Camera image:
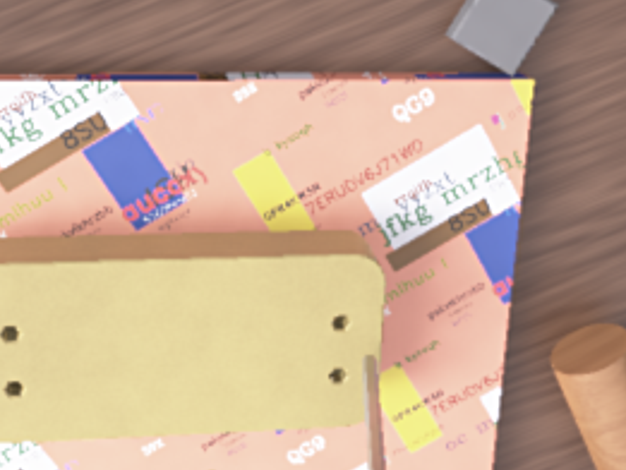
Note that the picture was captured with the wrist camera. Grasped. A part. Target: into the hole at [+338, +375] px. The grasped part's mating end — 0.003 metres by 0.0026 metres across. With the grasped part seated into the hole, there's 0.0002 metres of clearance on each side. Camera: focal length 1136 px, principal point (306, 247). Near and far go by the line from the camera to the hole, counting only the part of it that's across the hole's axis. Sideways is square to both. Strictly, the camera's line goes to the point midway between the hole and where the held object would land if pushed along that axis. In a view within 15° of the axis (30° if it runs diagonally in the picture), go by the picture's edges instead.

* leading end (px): (369, 360)
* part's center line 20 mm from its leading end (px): (372, 411)
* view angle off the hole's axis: 30 degrees
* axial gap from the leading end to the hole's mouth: 2 mm
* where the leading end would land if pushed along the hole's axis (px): (367, 355)
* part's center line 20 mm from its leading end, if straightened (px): (392, 411)

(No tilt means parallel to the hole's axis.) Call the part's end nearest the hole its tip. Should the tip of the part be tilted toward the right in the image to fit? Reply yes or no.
no

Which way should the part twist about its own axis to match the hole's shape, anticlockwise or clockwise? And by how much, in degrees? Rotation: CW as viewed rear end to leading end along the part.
Hard to tell from this view: probably between 39 degrees clockwise and 2 degrees anticlockwise. A closer look or another angle would help.

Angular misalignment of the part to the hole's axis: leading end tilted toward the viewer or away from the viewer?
away

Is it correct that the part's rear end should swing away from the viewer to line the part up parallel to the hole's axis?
yes

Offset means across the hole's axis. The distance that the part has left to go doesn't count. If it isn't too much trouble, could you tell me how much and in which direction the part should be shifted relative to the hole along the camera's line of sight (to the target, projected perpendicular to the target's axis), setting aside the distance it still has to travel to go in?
2 mm away from the camera
